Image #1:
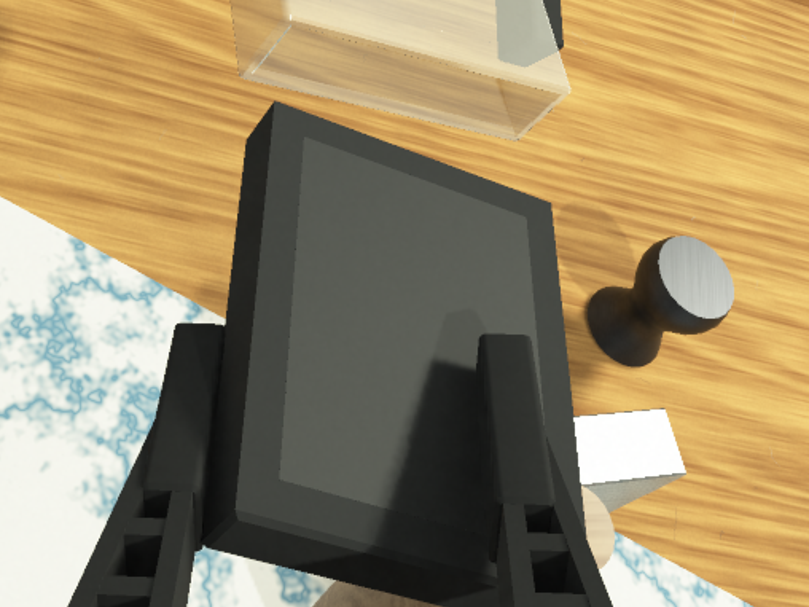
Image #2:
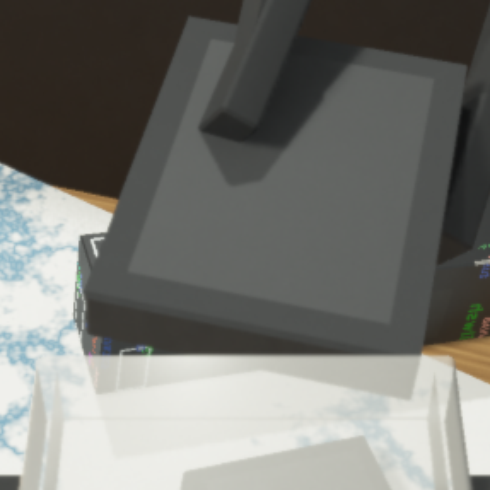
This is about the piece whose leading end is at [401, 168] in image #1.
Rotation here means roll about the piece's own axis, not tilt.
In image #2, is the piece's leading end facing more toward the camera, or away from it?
toward

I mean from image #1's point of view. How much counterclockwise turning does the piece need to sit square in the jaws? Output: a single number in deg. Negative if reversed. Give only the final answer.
+27

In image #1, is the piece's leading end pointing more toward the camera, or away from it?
away
